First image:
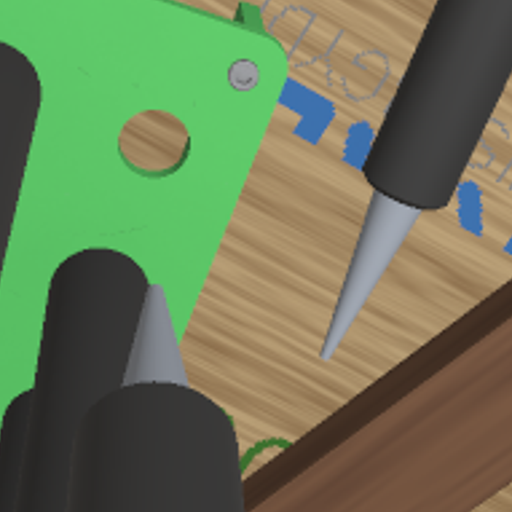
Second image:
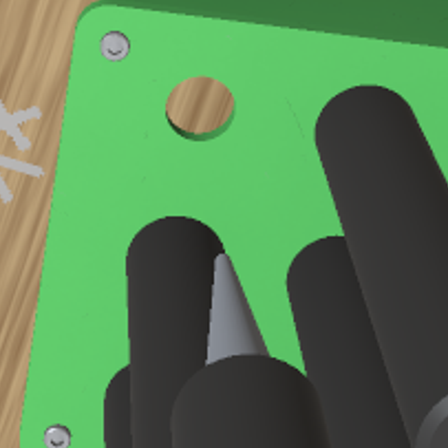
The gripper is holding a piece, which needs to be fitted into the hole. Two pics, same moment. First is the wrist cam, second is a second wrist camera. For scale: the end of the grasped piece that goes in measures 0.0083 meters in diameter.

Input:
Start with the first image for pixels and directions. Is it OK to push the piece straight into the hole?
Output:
Yes. It's lined up and straight, so push it straight in.
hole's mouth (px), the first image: x=154, y=144
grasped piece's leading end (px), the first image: x=155, y=290
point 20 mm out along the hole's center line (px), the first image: x=153, y=202
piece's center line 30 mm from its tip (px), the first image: x=155, y=444
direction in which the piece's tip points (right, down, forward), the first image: [0.00, -0.44, 0.90]
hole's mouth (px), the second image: x=200, y=109
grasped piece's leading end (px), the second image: x=223, y=260
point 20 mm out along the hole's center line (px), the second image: x=210, y=170
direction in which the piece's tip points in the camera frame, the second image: [0.00, -0.31, 0.95]
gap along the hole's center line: 44.2 mm
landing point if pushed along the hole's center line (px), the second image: x=199, y=107
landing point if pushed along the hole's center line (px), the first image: x=156, y=143
